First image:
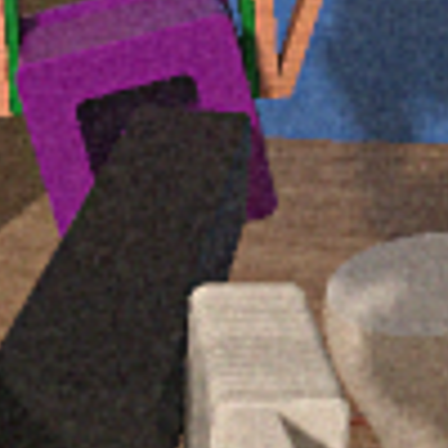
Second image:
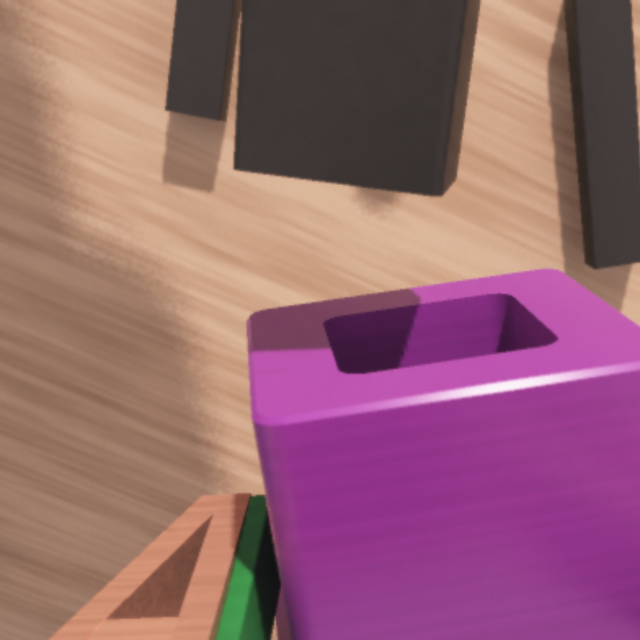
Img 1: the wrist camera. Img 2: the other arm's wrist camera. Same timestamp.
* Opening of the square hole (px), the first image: (148, 144)
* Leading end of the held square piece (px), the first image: (191, 163)
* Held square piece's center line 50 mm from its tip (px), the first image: (106, 364)
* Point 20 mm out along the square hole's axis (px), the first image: (156, 194)
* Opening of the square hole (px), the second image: (432, 329)
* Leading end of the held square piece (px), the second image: (352, 174)
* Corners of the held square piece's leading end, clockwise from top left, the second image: (229, 169), (280, 155), (457, 178), (441, 197)
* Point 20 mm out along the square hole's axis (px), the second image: (406, 41)
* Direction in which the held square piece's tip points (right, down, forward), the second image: [-0.11, 0.91, 0.39]
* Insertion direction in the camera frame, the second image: [0.11, 0.90, 0.42]
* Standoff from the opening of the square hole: 12.0 mm
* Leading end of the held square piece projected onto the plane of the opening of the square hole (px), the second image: (372, 338)
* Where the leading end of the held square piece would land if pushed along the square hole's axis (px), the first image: (184, 135)
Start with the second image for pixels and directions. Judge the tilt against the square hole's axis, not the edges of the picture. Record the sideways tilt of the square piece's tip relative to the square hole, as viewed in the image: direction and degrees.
Left, 13°
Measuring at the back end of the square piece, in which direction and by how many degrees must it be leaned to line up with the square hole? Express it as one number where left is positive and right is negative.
+13°
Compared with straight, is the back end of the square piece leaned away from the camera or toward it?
Away from the camera
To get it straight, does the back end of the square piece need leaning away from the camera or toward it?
Toward the camera
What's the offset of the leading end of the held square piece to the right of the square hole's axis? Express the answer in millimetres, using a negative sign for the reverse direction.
-4.6
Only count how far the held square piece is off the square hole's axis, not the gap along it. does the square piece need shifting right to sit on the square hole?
yes
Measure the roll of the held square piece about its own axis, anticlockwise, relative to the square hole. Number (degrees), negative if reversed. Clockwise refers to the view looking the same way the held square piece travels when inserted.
-16
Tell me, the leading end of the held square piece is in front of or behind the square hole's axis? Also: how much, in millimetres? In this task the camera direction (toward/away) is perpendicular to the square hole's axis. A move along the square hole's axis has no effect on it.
In front, 0.6 mm
